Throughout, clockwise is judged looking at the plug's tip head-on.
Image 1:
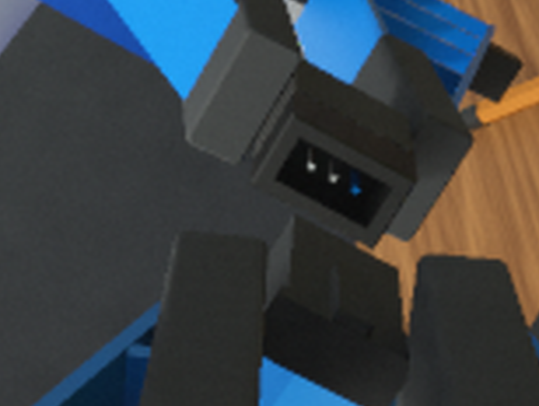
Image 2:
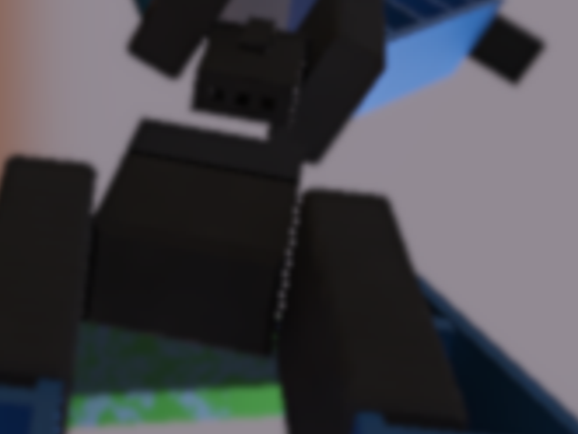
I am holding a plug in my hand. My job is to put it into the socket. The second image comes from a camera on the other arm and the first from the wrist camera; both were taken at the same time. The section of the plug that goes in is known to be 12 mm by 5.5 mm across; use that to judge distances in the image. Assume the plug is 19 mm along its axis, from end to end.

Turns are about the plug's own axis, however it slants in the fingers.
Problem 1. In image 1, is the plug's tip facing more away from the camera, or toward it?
away

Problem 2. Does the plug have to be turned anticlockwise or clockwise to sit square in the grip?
clockwise

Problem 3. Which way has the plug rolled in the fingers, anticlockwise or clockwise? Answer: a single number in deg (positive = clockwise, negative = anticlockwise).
-24
